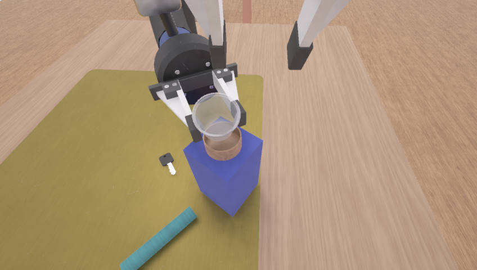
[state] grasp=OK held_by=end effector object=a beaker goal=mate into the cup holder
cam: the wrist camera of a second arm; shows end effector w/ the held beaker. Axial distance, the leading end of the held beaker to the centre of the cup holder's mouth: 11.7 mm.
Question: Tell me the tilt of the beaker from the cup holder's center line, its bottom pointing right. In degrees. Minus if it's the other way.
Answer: -1.0
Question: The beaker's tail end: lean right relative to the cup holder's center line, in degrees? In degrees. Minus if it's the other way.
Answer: 1.0
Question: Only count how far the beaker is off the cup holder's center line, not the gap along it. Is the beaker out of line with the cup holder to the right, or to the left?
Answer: left
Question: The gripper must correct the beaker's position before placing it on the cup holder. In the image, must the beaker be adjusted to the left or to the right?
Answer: To the right
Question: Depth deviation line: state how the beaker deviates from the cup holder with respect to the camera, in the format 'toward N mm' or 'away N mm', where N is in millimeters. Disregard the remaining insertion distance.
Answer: away 3 mm
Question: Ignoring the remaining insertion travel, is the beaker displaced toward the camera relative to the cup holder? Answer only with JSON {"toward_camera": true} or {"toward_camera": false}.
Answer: {"toward_camera": false}
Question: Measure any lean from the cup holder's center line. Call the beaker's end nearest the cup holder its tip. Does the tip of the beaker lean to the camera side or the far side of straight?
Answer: It leans to the far side, by 19.2°.
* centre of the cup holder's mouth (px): (222, 135)
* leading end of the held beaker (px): (218, 126)
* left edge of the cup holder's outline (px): (204, 138)
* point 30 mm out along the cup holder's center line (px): (219, 115)
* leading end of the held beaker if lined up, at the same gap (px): (221, 128)
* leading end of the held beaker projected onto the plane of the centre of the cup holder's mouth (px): (219, 133)
